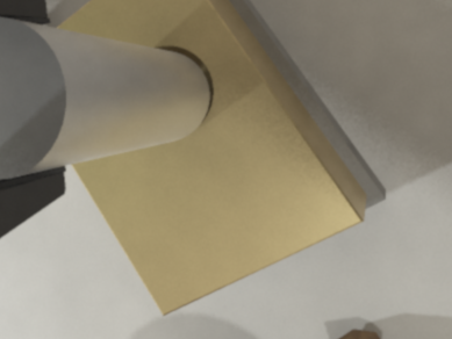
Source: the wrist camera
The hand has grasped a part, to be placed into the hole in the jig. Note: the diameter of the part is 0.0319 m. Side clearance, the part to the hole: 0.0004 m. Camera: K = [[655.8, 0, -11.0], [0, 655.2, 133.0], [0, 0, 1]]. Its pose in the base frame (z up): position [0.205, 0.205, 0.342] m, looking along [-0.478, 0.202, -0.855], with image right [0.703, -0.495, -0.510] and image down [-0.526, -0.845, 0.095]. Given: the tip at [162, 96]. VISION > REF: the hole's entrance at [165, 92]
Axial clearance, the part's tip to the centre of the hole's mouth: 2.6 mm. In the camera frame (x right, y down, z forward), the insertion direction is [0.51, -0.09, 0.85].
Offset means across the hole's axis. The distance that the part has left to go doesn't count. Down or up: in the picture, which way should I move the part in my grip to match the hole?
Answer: up
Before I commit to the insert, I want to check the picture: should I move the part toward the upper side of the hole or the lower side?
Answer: Move it toward the upper side in the picture.
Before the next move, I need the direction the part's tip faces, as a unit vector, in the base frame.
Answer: [-0.02, -0.04, -1.00]
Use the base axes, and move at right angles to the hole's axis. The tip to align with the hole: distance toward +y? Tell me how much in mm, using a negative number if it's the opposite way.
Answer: 1.1
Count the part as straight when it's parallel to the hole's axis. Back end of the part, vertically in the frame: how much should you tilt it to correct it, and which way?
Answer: 2°, down
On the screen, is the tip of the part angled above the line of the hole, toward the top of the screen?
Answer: No
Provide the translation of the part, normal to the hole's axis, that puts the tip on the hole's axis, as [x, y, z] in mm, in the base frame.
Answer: [1.2, 1.1, 0.0]
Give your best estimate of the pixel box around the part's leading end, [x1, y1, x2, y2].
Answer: [119, 51, 209, 142]
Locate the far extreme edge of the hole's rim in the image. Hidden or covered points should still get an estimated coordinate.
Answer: [122, 99]
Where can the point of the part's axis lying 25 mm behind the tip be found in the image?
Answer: [140, 97]
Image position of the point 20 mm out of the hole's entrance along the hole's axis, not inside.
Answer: [148, 94]
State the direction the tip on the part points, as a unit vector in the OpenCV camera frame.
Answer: [0.51, -0.05, 0.86]
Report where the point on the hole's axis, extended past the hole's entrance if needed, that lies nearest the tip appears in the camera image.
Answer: [163, 92]
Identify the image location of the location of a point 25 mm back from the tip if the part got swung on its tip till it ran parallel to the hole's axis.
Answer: [140, 100]
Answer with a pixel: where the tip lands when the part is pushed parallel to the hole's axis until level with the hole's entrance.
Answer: [164, 96]
